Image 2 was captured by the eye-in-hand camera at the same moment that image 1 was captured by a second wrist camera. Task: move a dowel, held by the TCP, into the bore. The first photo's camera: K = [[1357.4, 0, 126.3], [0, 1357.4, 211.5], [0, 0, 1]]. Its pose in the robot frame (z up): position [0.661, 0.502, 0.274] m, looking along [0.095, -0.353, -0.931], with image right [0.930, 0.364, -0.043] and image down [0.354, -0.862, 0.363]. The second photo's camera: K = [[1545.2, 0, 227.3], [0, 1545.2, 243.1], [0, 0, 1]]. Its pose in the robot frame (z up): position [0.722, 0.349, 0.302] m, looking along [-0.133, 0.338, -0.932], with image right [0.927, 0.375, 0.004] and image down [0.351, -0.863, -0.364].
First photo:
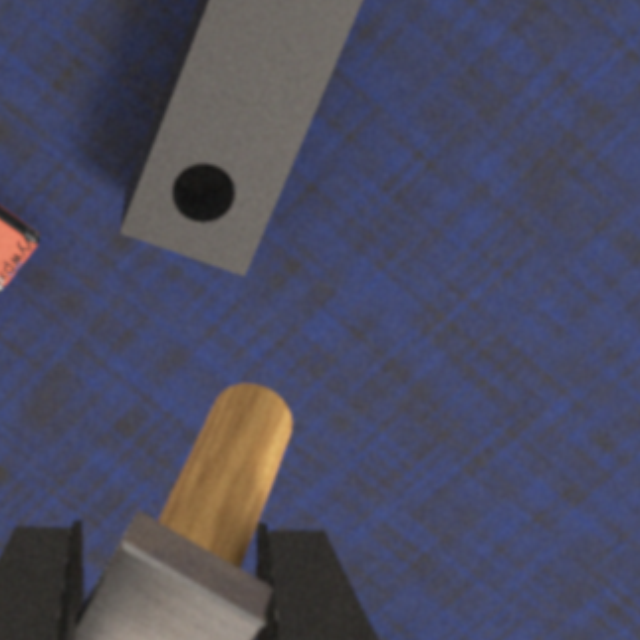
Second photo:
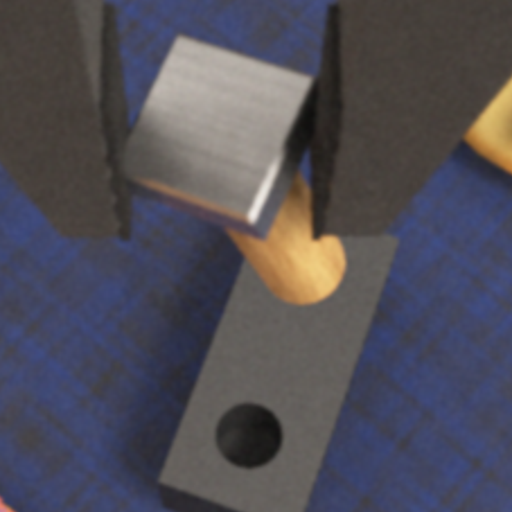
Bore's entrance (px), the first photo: (203, 193)
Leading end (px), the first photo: (251, 419)
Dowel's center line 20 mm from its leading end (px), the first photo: (217, 501)
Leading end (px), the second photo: (303, 264)
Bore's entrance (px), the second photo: (249, 435)
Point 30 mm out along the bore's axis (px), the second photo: (252, 390)
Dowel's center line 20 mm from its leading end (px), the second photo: (268, 210)
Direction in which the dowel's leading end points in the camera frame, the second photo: [0.25, 0.33, 0.91]
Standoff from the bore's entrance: 89 mm
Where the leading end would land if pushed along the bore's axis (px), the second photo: (279, 433)
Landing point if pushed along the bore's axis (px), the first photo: (232, 191)
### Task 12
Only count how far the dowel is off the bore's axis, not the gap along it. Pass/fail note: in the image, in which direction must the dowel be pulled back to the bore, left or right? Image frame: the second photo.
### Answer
Left
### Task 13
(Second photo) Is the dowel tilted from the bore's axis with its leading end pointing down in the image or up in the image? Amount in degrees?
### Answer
1° up
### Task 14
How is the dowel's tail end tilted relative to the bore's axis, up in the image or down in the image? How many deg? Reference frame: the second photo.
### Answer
1° down
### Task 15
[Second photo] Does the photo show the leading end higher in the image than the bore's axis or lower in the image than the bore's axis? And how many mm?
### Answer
0 mm
